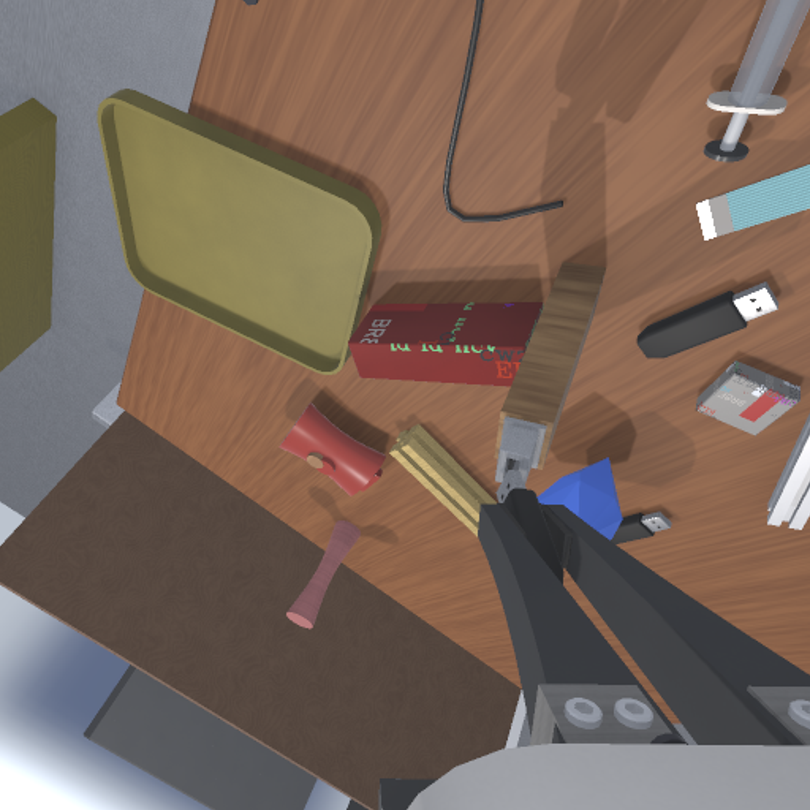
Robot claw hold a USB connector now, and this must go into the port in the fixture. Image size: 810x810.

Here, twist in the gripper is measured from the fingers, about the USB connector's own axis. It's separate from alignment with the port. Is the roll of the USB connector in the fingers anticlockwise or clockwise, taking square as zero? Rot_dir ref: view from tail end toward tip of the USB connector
Clockwise

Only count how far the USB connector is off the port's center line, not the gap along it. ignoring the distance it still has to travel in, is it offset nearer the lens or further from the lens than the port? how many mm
further from the lens, 1.6 mm

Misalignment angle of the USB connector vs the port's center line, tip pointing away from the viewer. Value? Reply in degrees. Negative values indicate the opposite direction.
14

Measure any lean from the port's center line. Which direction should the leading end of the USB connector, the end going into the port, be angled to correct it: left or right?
right

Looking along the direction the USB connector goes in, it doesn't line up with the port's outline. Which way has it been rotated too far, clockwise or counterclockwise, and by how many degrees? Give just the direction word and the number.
clockwise 17

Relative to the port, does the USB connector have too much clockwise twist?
Yes.

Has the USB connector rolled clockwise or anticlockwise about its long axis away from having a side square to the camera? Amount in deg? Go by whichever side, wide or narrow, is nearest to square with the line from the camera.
36° clockwise
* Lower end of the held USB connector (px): (507, 482)
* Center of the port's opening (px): (511, 470)
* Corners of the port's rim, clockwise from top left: (506, 457), (520, 461), (516, 482), (503, 478)
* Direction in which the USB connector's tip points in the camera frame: [0.01, -0.67, 0.75]
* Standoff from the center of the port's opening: 4.6 mm
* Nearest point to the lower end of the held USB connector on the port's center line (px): (508, 479)
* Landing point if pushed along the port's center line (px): (511, 472)
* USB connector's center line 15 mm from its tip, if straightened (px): (496, 513)
